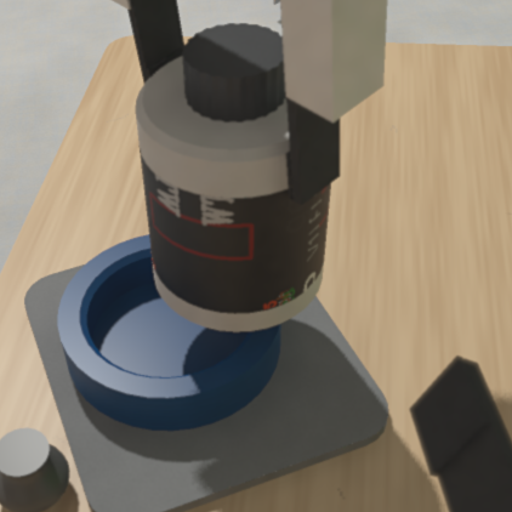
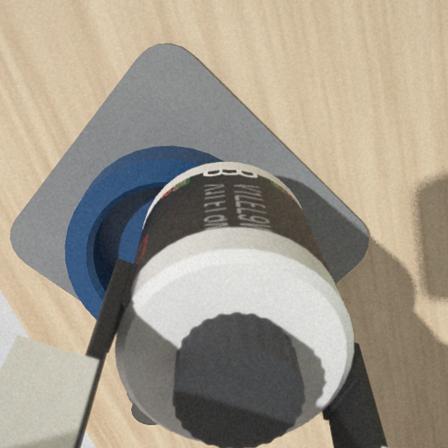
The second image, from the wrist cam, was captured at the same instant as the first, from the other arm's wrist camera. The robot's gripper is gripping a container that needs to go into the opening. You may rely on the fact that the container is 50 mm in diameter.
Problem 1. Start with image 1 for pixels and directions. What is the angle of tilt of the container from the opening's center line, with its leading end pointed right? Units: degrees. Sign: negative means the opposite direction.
0
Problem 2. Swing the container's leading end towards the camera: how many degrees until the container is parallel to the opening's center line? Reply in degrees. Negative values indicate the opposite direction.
0
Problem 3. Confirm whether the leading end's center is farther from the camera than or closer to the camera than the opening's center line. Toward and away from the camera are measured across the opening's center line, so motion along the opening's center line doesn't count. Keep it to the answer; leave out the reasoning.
Farther
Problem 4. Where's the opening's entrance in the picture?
x=168, y=306
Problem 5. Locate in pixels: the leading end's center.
x=237, y=273
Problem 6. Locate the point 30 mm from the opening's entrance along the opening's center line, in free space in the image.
x=161, y=234
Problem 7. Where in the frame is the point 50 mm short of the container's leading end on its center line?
x=236, y=134
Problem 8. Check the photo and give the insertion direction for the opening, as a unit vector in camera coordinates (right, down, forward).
[0.08, 0.70, 0.71]
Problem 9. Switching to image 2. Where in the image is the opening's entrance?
x=171, y=264
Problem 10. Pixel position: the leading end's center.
x=225, y=242
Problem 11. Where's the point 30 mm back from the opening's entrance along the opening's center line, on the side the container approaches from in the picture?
x=165, y=310
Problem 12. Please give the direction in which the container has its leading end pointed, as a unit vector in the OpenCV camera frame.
[-0.05, -0.53, 0.85]
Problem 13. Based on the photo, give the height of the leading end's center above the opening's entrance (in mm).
10.6 mm
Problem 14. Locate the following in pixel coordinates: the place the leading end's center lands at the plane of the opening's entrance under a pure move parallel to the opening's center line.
x=224, y=229
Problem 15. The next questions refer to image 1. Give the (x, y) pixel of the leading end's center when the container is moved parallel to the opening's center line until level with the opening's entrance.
x=238, y=297
